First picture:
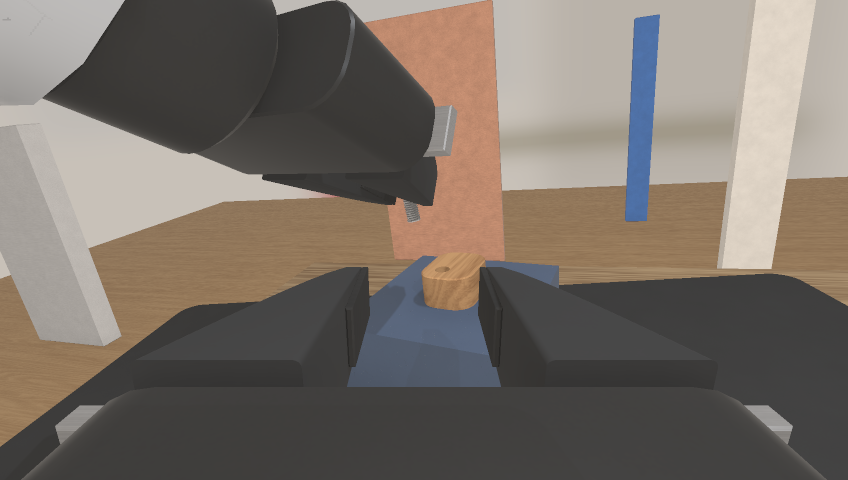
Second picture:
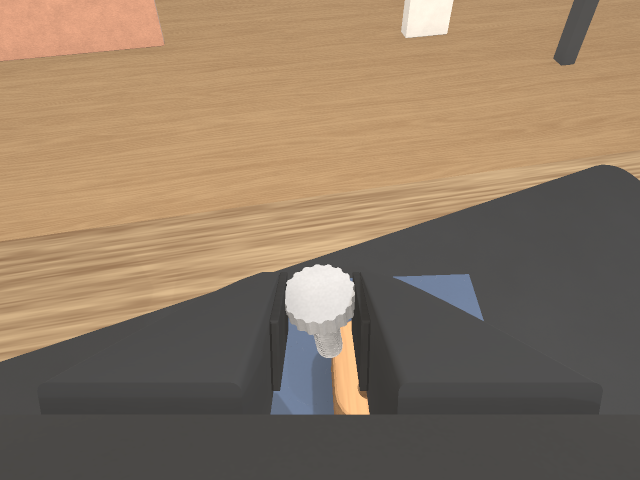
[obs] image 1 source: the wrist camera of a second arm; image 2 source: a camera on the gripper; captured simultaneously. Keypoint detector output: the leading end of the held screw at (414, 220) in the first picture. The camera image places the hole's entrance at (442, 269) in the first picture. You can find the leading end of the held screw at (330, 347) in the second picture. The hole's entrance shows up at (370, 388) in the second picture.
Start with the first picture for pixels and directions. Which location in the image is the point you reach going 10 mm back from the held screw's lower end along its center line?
(410, 203)

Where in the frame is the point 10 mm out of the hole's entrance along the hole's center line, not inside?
(440, 253)

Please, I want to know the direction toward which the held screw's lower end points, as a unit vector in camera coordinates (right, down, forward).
[0.22, 0.94, 0.26]

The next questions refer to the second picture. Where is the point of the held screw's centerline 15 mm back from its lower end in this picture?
(324, 319)

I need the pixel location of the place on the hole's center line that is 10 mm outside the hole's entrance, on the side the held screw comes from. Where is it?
(372, 373)

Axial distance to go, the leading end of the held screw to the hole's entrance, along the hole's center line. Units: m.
0.0298 m

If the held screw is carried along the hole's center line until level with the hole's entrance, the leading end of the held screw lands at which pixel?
(328, 392)

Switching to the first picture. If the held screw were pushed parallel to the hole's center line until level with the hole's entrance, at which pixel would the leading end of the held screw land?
(419, 268)

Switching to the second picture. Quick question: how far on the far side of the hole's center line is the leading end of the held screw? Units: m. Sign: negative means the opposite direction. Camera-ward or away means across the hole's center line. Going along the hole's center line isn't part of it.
-0.0035

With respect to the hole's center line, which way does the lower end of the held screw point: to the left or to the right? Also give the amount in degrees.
7° right

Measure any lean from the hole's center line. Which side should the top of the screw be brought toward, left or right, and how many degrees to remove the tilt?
Right, 7°

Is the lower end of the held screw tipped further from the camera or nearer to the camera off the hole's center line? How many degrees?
1° further

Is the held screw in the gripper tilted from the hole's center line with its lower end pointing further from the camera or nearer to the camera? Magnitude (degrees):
1° further

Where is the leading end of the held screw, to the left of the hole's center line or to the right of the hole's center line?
left

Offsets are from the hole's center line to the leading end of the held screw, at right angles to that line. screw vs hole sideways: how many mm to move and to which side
14.1 mm, right

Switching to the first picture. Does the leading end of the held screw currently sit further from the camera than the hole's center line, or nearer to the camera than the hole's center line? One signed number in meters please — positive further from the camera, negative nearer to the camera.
0.0059
